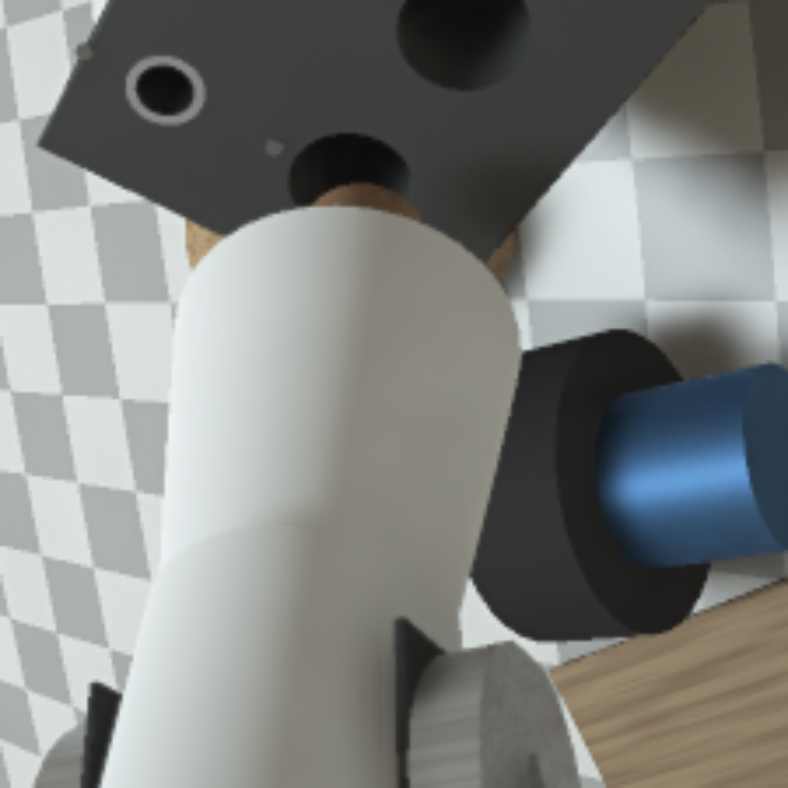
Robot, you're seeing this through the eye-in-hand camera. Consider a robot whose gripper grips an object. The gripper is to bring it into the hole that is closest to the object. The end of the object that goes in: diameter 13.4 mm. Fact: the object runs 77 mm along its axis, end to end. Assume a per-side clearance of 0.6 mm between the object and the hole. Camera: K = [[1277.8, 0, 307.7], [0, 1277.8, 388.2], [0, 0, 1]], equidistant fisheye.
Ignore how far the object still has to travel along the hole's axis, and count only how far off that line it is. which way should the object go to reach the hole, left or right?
left

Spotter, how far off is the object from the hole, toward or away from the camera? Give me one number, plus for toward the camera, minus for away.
+1.4 mm

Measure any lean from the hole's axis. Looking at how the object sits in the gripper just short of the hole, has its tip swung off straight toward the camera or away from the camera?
Its tip has swung 2° away from the camera.

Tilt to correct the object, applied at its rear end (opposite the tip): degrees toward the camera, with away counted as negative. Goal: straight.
-2°
